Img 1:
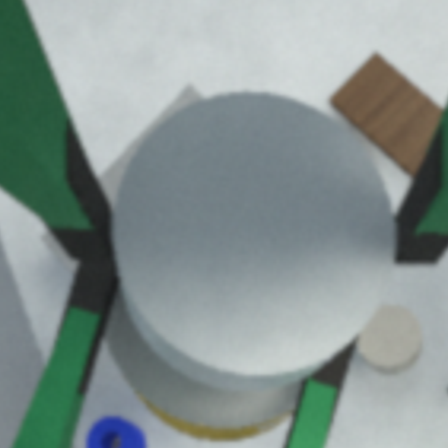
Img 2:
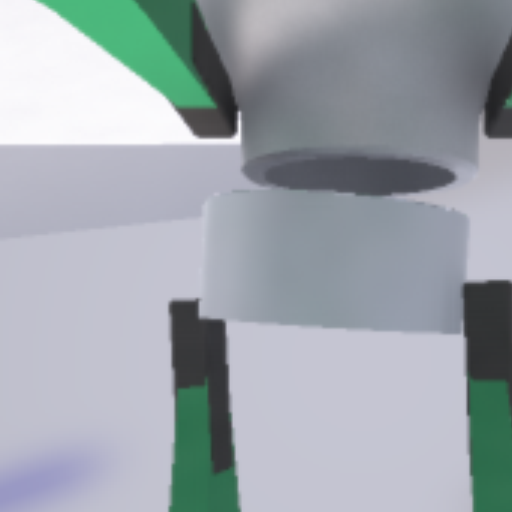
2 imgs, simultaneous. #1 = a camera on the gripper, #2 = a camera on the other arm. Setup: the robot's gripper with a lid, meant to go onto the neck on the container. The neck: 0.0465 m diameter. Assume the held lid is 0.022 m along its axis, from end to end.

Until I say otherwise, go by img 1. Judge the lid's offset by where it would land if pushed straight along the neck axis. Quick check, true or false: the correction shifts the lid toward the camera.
False
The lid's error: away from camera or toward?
Toward the camera.
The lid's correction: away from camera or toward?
Away from the camera.
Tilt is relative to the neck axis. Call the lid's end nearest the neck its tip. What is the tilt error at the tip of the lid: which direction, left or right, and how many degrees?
Left, 3.3°
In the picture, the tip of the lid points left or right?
left
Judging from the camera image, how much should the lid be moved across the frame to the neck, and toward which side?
3.5 mm toward the left
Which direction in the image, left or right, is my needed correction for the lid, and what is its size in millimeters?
Left, 3.5 mm
